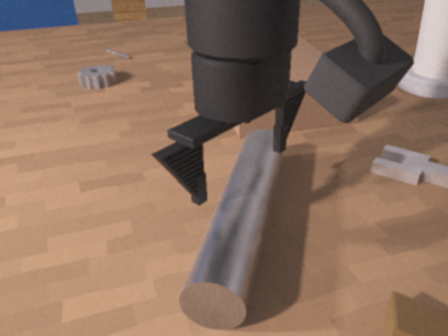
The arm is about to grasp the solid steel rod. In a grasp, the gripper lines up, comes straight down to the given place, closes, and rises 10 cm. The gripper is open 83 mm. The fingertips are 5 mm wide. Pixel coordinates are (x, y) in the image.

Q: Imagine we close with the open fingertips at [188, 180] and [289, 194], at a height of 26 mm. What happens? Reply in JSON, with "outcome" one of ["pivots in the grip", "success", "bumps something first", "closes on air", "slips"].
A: {"outcome": "slips"}
